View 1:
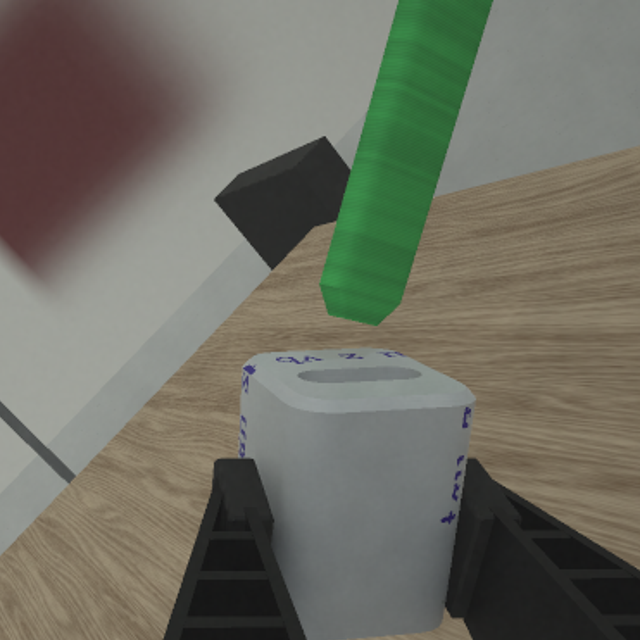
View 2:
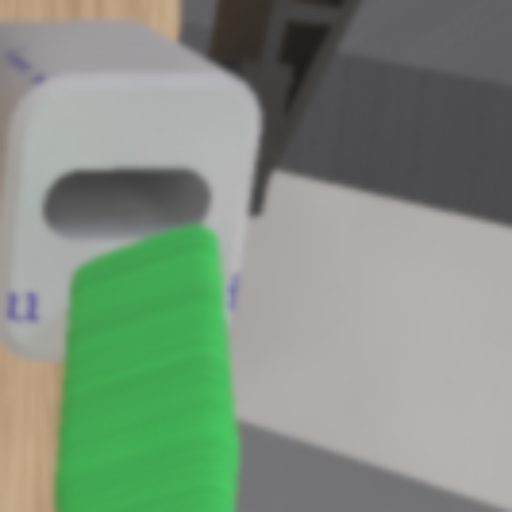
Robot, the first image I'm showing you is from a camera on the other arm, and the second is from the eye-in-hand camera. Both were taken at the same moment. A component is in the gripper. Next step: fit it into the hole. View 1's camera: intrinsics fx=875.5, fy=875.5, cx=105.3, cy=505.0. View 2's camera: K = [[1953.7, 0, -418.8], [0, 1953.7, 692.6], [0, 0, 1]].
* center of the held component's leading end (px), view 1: (352, 320)
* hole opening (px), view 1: (359, 374)
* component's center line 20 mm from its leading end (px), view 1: (392, 184)
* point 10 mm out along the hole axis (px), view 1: (365, 308)
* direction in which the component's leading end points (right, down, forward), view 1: [-0.22, 0.94, 0.26]
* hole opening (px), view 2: (126, 204)
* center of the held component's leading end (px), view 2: (143, 252)
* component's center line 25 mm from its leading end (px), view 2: (144, 339)
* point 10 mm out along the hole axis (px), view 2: (151, 226)
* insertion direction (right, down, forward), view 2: [-0.01, -0.47, 0.88]
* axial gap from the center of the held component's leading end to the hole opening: 8 mm
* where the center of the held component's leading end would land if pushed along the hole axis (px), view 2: (126, 235)
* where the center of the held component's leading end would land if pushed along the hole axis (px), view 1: (348, 369)
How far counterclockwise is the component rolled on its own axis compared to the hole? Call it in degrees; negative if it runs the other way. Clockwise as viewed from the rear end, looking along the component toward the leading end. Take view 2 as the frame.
24.6
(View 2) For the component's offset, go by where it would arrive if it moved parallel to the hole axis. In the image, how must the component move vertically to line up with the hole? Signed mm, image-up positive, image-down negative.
+4 mm
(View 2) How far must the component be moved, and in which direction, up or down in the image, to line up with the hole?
4 mm up
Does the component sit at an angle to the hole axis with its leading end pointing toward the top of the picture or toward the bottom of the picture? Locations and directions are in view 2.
up
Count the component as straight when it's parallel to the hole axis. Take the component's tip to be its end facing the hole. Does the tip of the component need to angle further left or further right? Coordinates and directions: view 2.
Further left
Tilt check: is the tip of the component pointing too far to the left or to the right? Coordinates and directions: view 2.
right
